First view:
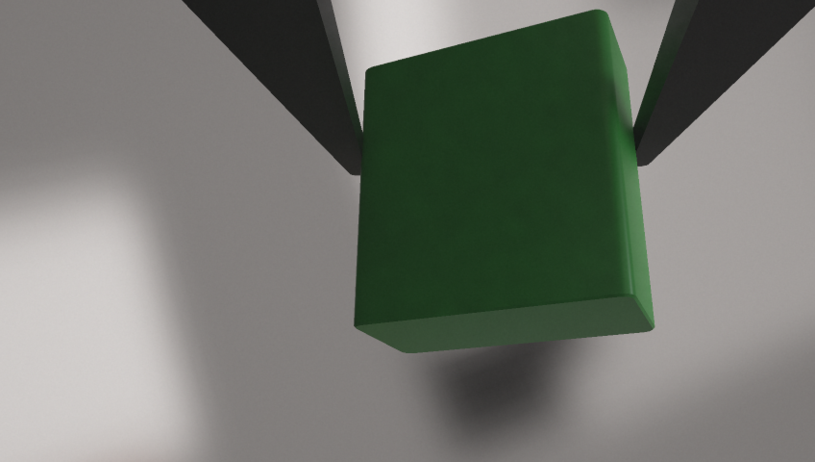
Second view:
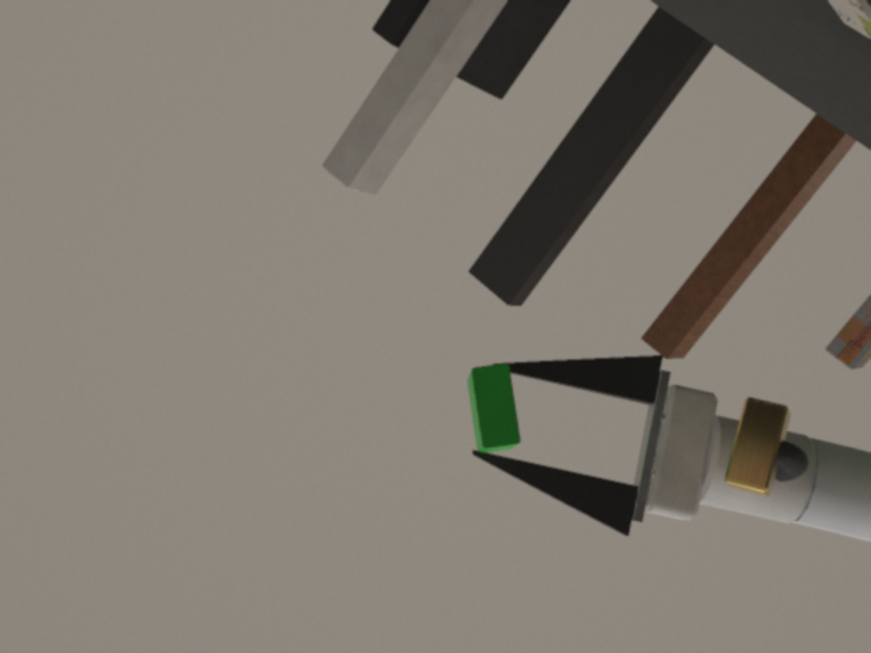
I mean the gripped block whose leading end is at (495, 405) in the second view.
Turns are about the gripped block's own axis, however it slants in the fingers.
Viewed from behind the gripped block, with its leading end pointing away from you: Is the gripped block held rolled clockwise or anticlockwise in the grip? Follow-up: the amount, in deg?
20° clockwise

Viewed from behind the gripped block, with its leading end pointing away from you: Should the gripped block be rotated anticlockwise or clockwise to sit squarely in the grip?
anticlockwise

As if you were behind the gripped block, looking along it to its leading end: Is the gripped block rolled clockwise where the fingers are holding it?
yes

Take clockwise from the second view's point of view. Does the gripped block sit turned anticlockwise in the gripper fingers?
yes
